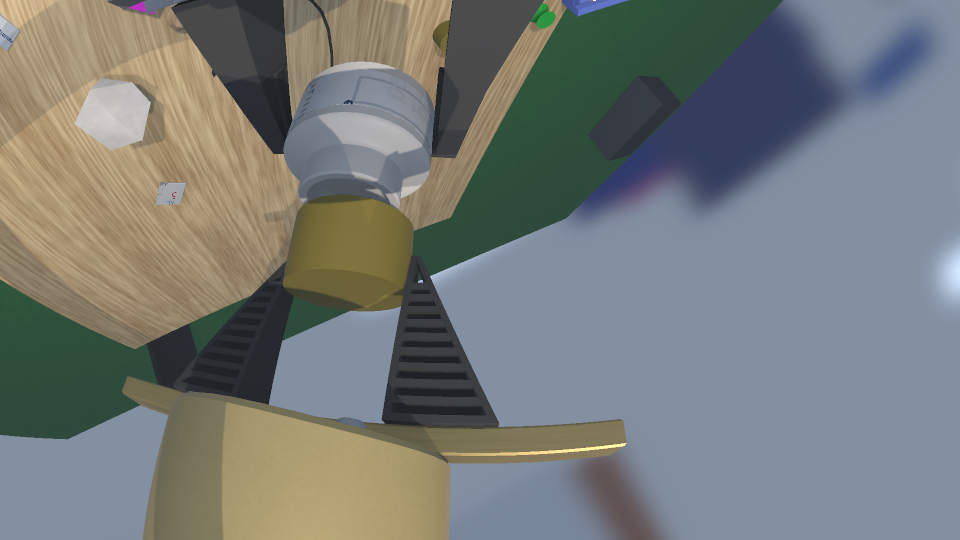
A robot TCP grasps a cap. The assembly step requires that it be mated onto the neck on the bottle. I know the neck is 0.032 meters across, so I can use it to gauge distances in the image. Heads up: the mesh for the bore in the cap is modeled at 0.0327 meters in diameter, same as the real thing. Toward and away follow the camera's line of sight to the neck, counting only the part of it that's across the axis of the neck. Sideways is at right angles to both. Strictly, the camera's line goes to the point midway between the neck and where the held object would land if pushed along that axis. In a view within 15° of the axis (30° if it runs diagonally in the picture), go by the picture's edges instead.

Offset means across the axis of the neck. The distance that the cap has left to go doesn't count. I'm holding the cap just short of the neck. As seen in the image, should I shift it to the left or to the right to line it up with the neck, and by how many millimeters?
To the left, 3 mm
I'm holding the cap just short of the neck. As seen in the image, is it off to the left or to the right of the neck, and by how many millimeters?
To the right, 3 mm
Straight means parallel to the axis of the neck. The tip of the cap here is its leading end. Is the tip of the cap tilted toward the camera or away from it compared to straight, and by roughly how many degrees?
Away from the camera, 2°
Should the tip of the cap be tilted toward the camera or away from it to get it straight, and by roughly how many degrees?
Toward the camera, 2°
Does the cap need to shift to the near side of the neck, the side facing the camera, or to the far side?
near
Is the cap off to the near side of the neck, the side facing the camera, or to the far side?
far
